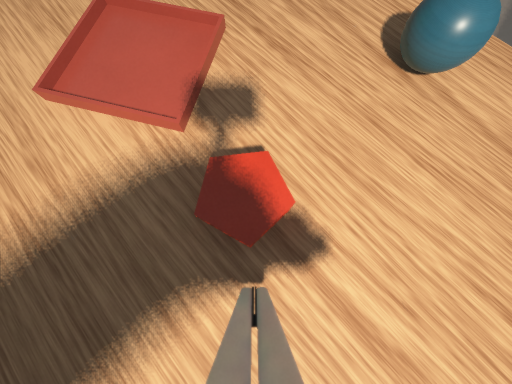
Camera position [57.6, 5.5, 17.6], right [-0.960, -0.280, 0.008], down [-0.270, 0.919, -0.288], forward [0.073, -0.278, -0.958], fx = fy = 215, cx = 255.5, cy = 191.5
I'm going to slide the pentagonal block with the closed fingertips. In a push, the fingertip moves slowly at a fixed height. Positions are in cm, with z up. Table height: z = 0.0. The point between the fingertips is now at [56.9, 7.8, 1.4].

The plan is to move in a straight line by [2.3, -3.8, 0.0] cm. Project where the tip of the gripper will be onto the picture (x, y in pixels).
[238, 228]

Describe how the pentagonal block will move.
It slides along with almost no turn.

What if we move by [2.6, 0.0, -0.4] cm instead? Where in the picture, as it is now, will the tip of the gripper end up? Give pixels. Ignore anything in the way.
[219, 280]
